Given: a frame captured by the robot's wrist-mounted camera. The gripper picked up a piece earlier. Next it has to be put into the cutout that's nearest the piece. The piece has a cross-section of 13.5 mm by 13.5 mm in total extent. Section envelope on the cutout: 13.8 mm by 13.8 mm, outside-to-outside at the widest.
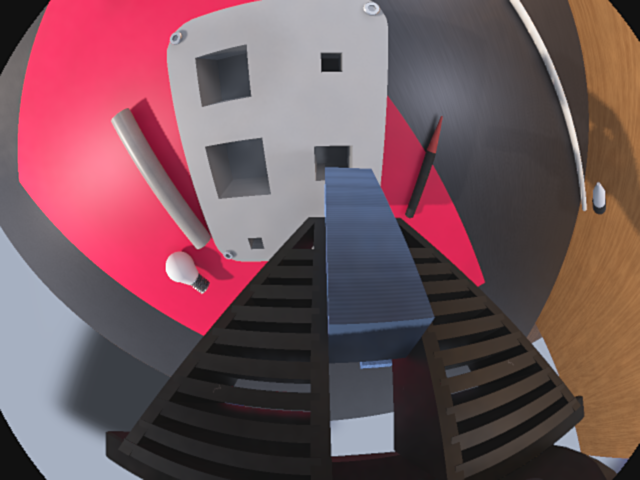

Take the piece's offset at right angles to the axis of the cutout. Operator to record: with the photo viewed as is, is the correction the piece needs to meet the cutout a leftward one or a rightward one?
Leftward

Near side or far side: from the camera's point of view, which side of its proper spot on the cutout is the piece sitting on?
Far side
